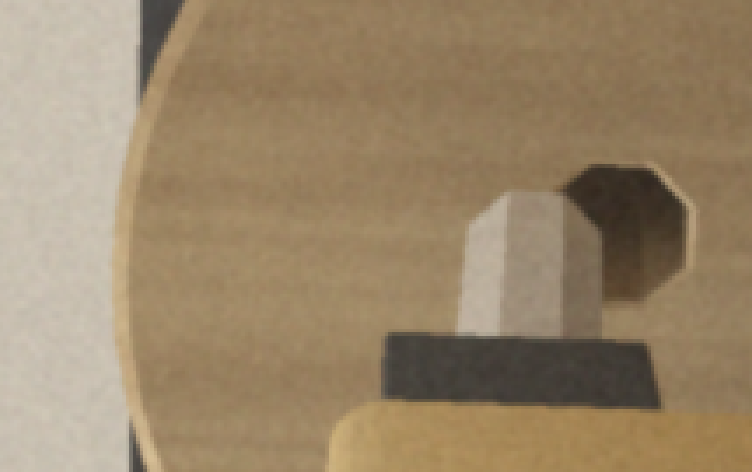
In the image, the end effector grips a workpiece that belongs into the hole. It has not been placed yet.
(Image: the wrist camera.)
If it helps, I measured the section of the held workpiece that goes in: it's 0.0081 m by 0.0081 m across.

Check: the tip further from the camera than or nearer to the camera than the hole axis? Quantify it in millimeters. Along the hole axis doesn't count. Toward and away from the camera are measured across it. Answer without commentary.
3.0 mm nearer
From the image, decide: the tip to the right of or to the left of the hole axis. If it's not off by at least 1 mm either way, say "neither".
Left
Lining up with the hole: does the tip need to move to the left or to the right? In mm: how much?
5.3 mm right
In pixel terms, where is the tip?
(533,254)
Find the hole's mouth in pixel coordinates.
(616,235)
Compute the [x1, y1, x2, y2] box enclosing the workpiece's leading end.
[466, 191, 600, 318]
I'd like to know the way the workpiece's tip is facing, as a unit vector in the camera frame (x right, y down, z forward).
[0.04, -0.24, 0.97]
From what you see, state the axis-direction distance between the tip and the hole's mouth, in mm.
13.0
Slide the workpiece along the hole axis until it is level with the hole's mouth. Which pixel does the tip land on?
(538,188)
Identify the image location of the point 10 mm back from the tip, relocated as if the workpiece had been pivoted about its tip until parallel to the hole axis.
(528,311)
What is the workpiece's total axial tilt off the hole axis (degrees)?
1
